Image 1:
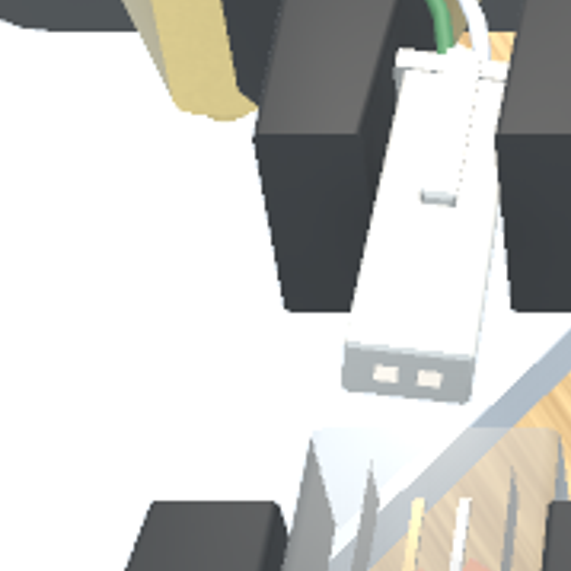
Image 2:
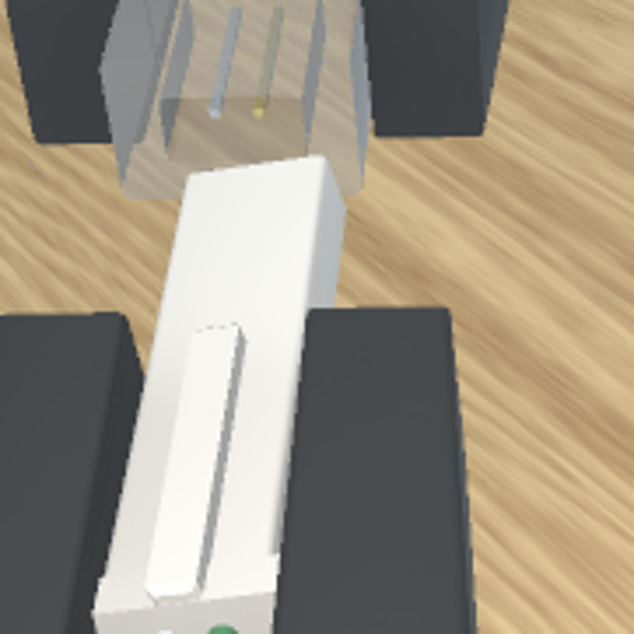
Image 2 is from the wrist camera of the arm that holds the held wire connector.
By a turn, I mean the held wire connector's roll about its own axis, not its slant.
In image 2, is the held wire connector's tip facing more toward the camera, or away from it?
Away
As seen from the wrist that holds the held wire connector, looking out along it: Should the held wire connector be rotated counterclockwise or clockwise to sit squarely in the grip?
Clockwise
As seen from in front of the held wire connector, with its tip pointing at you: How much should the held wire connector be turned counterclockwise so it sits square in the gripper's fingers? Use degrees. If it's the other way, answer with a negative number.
+10
